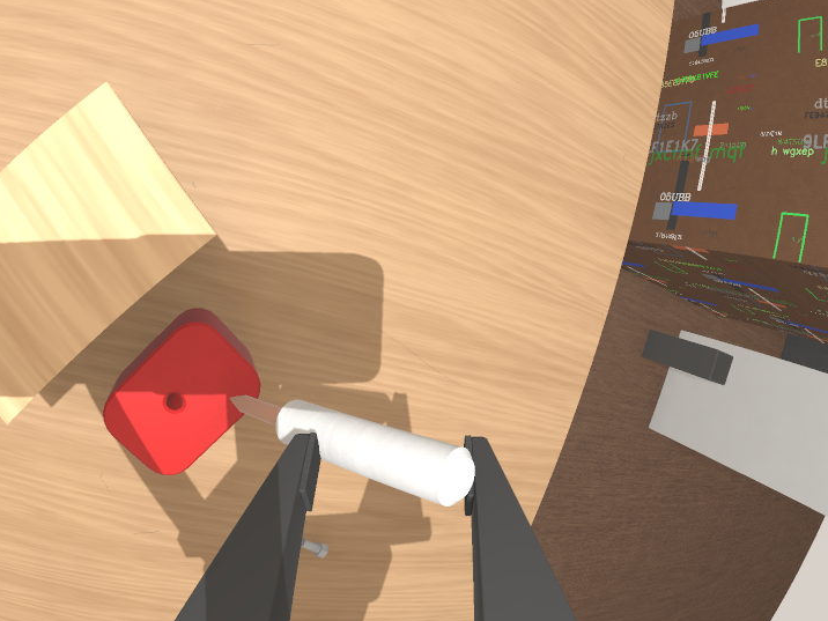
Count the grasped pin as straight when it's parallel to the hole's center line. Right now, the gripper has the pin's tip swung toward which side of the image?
Left
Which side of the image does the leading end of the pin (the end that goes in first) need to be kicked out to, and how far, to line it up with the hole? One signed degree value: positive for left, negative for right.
-28°
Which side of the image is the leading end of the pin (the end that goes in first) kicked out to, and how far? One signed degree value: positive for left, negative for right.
28°
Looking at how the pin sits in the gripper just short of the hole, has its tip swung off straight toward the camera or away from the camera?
Its tip has swung 7° away from the camera.
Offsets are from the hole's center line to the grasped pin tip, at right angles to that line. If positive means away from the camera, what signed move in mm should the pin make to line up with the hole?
+2.2 mm
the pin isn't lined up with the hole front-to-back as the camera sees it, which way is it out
forward, toward the camera
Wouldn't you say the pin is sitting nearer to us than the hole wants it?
Yes
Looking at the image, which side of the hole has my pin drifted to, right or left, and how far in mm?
Right, 18.8 mm
